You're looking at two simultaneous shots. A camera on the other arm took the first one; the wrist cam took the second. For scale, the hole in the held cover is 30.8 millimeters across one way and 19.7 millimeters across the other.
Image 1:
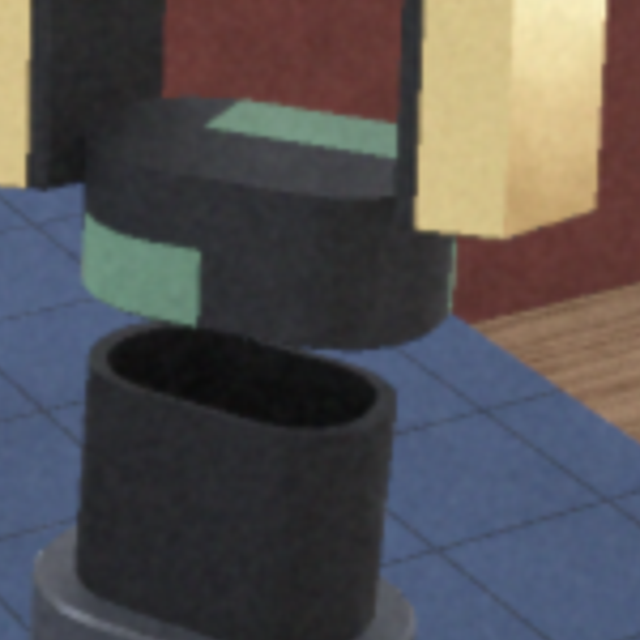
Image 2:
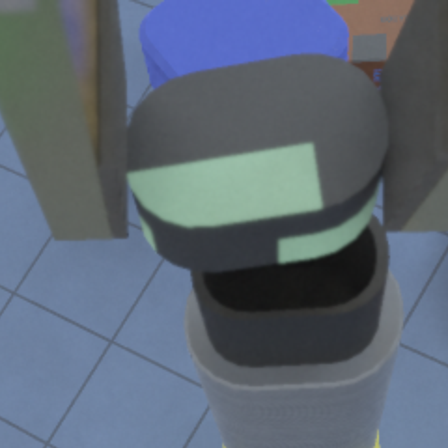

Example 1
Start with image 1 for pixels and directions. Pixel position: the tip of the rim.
(241, 375)
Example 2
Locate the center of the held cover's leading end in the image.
(264, 292)
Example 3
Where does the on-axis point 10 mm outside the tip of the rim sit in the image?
(249, 276)
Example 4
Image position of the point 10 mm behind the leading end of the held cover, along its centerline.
(269, 186)
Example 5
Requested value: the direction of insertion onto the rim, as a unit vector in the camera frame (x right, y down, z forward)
[-0.06, 0.94, 0.34]
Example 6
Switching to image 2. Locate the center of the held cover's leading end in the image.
(255, 193)
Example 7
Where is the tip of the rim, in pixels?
(287, 259)
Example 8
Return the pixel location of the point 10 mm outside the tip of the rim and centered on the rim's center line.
(285, 228)
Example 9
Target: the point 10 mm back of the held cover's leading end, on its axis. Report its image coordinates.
(253, 155)
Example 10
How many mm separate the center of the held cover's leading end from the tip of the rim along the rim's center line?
11.2 mm
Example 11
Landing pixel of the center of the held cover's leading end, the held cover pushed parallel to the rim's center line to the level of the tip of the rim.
(259, 230)
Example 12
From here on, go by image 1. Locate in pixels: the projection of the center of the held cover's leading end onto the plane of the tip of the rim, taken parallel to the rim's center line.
(254, 405)
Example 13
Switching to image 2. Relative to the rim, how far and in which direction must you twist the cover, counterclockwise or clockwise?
Twist it 6° clockwise.
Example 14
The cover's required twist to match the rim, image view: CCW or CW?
CW
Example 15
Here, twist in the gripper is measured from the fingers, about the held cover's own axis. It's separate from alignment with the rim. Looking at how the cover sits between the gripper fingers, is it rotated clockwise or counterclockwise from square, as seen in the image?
Counterclockwise
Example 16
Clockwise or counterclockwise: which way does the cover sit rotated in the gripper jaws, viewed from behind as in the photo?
Counterclockwise
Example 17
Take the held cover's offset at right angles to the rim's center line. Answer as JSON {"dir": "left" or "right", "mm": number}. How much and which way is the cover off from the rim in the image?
{"dir": "left", "mm": 3.7}
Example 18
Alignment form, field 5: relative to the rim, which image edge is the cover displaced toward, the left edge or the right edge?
Left edge
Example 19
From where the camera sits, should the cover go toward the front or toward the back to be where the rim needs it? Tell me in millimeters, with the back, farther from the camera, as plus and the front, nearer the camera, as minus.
-5.4 mm
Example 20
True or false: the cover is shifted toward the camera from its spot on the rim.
False
